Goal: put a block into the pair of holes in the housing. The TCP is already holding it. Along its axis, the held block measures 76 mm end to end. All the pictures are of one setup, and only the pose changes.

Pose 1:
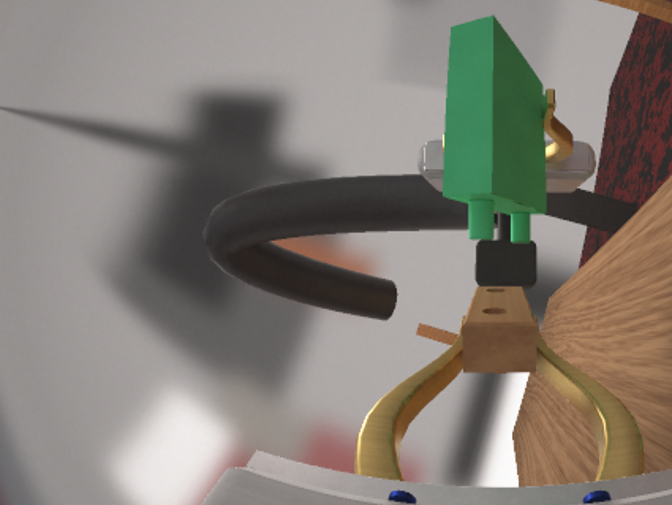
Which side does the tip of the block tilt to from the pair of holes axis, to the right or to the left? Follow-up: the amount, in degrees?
0 degrees
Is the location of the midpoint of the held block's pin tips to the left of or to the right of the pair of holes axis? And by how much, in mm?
Right, 3.1 mm
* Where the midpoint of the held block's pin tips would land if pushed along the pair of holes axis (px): [503, 300]

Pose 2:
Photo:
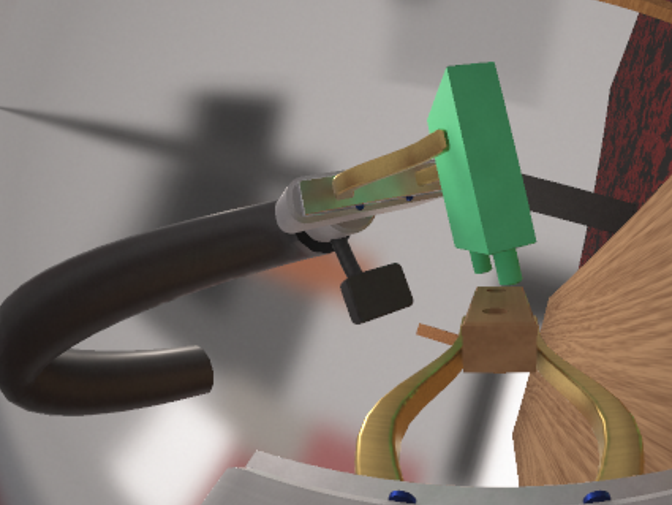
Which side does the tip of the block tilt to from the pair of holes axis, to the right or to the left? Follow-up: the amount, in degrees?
Right, 13 degrees
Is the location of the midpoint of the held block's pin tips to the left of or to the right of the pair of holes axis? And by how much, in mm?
Right, 0.1 mm
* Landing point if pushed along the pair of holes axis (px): [495, 295]

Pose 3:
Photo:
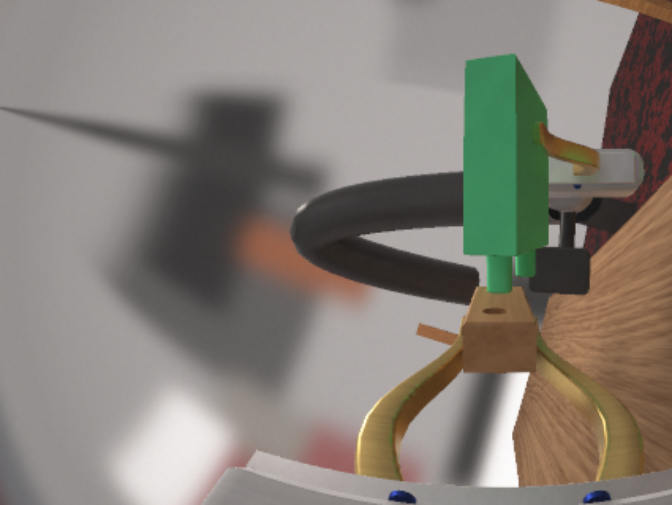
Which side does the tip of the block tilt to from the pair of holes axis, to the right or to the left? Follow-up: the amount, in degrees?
0 degrees
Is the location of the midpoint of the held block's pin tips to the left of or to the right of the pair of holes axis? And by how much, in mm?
Right, 7.0 mm
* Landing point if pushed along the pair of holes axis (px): [514, 299]

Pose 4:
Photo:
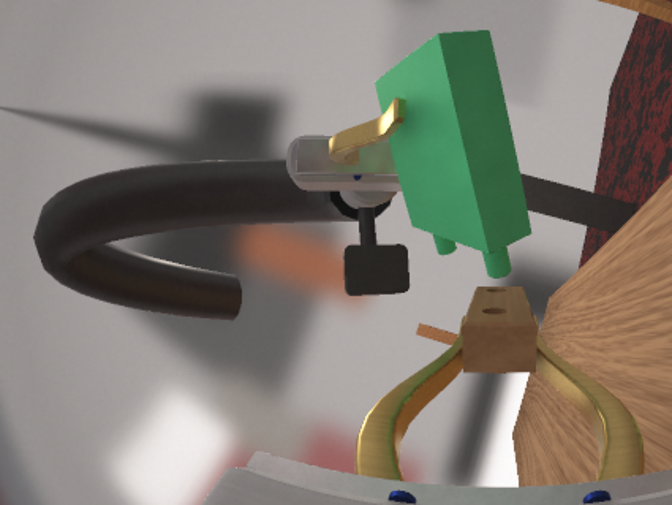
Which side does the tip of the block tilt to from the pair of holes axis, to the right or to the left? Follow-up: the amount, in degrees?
Right, 13 degrees
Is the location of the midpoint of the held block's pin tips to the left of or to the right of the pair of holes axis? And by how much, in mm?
Left, 9.4 mm
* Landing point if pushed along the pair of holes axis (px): [471, 299]

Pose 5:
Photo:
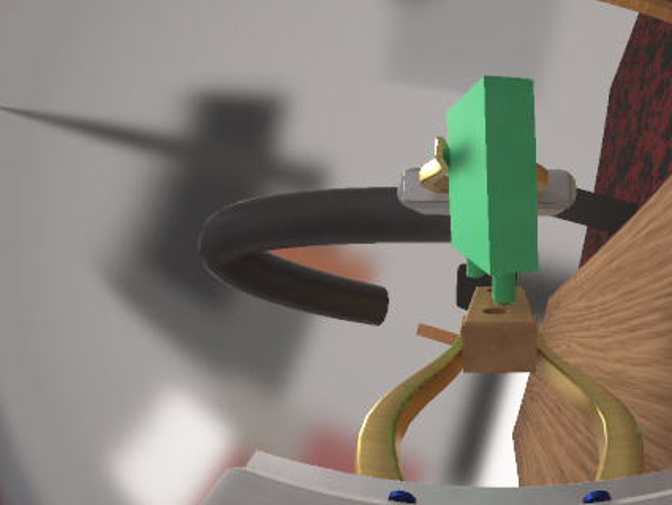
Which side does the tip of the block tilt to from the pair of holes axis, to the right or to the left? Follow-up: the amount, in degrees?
Right, 2 degrees
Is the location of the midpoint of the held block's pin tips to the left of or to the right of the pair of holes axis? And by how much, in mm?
Left, 2.8 mm
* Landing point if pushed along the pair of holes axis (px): [488, 294]
